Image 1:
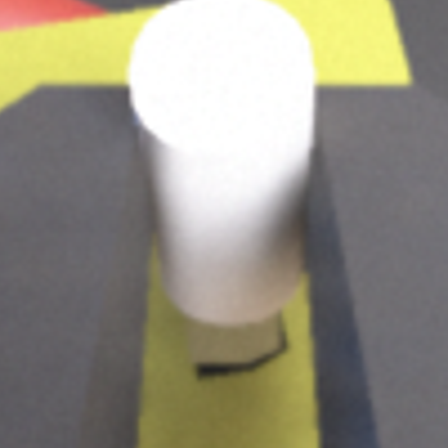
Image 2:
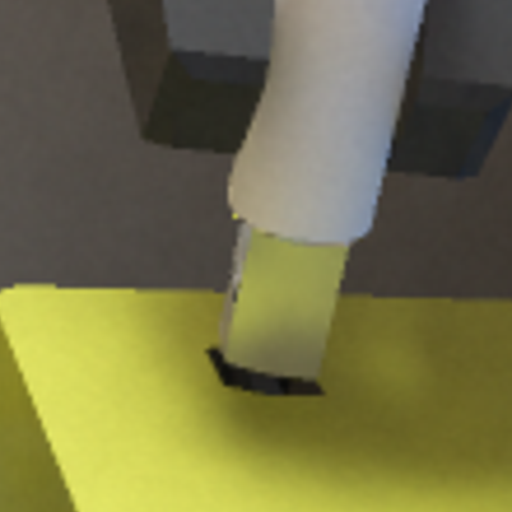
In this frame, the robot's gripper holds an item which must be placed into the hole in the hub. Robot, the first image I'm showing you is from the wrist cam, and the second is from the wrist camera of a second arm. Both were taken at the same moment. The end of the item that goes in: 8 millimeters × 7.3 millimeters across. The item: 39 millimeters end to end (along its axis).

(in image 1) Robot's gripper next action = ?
Turn the item 9.9° anticlockwise, as seen from its back end. Then guide it straight in.
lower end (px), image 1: [235, 319]
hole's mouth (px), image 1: [235, 324]
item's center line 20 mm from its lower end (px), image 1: [229, 210]
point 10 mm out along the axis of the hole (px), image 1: [236, 274]
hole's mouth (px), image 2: [262, 368]
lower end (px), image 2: [266, 352]
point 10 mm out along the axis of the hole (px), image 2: [285, 253]
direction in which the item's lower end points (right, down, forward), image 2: [-0.13, 0.82, 0.56]
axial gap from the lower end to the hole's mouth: 1.3 mm
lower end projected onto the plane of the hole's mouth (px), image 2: [263, 367]
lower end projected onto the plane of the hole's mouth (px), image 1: [235, 325]
